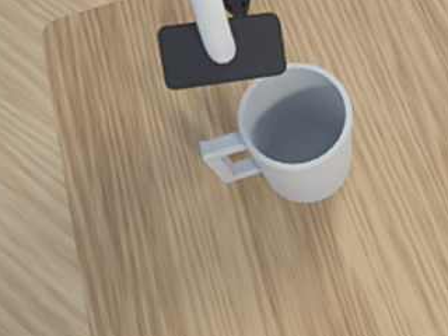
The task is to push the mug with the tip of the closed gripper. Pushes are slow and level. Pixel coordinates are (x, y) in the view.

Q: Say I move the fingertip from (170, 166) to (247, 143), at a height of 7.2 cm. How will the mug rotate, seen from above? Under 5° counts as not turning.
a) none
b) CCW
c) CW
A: a

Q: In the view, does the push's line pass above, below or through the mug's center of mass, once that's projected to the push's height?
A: Through it

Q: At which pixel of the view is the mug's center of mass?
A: (293, 143)

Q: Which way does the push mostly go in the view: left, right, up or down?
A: right
